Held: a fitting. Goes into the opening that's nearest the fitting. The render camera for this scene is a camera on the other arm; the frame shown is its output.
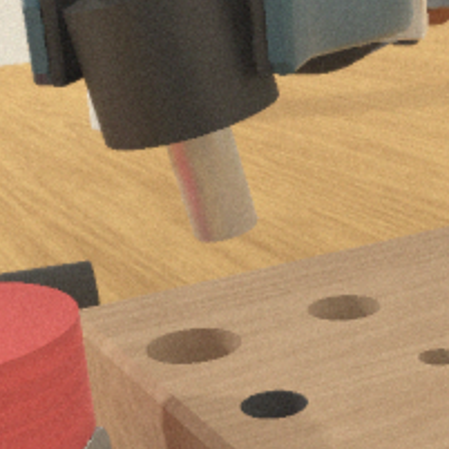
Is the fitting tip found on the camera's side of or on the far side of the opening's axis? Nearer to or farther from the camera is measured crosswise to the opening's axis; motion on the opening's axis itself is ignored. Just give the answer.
far side

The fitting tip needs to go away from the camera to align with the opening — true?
no

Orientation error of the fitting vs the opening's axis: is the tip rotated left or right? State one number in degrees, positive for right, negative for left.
11

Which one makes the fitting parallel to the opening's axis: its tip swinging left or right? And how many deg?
left, 11°

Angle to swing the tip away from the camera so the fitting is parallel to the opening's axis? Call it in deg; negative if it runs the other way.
-3

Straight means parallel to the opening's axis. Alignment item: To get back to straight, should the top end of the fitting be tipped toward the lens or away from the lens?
The top end should be tipped 3° away from the lens.

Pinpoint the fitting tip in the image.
[226, 229]

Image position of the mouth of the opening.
[274, 404]

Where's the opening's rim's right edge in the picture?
[306, 401]

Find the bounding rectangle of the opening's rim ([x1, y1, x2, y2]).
[241, 390, 306, 418]

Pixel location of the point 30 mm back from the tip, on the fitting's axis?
[169, 43]

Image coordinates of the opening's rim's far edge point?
[272, 391]

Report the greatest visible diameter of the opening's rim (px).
65 px

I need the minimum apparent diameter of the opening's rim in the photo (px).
27 px

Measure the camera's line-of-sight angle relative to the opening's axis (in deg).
66°

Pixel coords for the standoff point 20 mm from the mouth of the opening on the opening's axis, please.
[264, 291]

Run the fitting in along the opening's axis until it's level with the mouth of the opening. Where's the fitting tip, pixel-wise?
[243, 401]

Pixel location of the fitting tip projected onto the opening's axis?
[259, 230]

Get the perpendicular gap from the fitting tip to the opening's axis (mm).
5.6 mm
